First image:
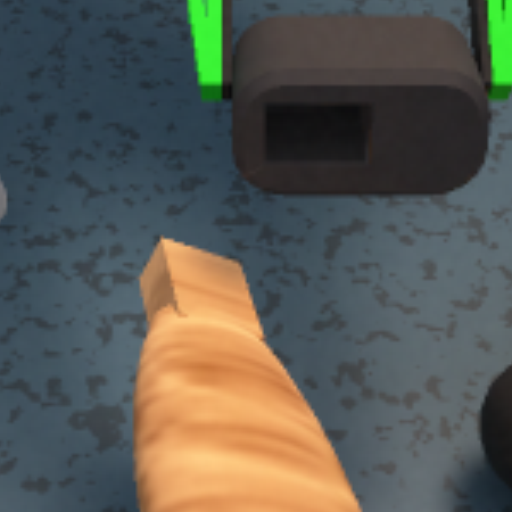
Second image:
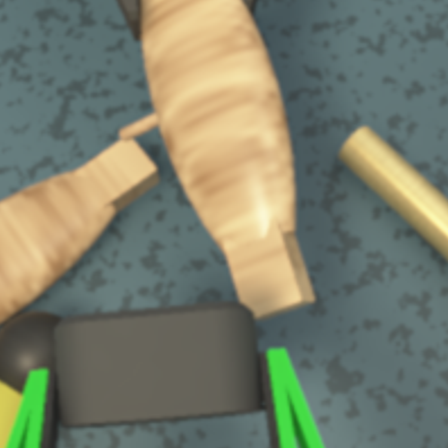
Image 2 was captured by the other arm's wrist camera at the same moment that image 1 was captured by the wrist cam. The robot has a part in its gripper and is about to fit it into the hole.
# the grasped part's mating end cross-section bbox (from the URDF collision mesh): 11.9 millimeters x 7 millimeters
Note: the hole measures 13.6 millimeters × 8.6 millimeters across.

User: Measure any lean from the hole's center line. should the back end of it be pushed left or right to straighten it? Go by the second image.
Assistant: right

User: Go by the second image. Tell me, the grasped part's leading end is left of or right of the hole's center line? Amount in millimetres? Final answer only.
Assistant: Right, 16.4 mm

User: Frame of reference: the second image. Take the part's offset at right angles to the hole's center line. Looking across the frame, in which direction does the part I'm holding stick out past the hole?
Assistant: To the right.

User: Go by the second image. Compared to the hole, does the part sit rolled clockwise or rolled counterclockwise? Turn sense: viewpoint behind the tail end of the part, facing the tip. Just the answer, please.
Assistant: Clockwise

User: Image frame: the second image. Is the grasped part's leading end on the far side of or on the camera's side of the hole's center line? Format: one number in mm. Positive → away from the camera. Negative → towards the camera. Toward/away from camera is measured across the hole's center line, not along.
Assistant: 20.3

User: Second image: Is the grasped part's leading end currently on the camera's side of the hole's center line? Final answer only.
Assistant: No

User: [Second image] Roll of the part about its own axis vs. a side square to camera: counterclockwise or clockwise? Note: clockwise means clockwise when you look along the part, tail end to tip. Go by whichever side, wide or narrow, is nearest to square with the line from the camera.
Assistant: Clockwise

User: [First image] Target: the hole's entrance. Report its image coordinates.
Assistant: (317, 134)

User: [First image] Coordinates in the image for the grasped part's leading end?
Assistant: (188, 268)

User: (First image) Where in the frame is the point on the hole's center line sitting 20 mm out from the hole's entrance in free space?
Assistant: (326, 219)

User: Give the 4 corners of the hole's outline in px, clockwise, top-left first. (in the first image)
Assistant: (264, 105), (371, 105), (368, 163), (264, 163)

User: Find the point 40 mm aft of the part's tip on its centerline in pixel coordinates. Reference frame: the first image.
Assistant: (246, 482)

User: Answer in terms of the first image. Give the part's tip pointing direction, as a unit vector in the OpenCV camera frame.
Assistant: [-0.18, -0.44, 0.88]

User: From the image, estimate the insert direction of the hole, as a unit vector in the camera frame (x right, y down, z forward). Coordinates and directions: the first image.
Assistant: [0.00, -0.44, 0.90]

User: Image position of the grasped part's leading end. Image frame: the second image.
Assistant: (281, 311)

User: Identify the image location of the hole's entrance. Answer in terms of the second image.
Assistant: (188, 311)

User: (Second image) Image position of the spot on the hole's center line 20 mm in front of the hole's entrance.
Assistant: (178, 197)

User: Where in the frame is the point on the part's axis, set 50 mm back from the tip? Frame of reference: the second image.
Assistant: (208, 76)

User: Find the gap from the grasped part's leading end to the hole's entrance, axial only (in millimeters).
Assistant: 1.3 mm

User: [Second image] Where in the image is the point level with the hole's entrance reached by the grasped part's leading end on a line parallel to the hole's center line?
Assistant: (281, 318)

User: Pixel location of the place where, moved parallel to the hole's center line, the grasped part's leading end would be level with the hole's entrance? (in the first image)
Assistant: (189, 263)

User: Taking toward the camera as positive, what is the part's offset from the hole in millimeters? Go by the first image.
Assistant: -19.6 mm
